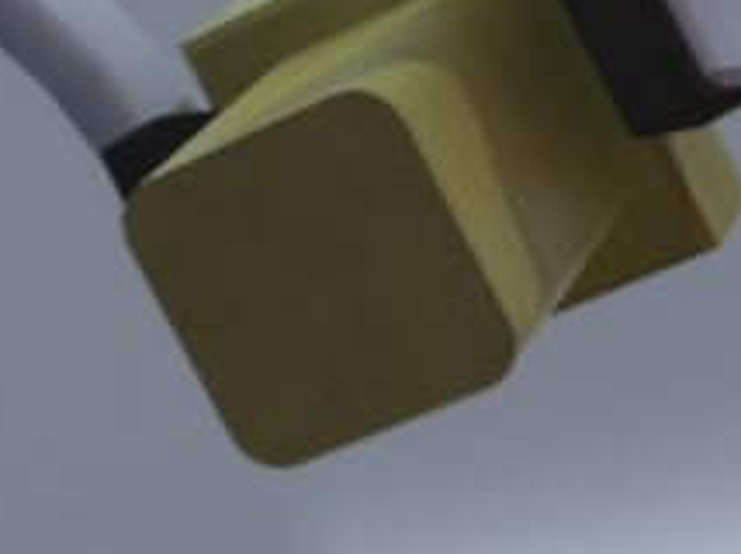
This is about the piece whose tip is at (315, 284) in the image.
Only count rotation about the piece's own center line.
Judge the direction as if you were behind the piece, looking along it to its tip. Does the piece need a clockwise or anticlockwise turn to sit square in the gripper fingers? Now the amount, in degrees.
5° clockwise
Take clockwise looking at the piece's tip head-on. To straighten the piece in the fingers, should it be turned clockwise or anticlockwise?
anticlockwise
